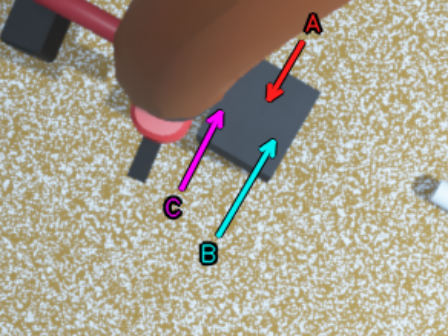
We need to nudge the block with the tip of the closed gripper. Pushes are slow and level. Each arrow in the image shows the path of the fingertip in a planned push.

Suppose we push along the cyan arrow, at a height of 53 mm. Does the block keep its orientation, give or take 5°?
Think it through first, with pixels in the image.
The push goes from (218, 235) to (273, 141).
In the image, it goes mostly up.
The center of mass is at (257, 118). Projected to the push's height, it's at (258, 114).
The push's line passes right of the center of mass.
Pushing up, right of the center of mass, turns it counterclockwise.
Answer: No
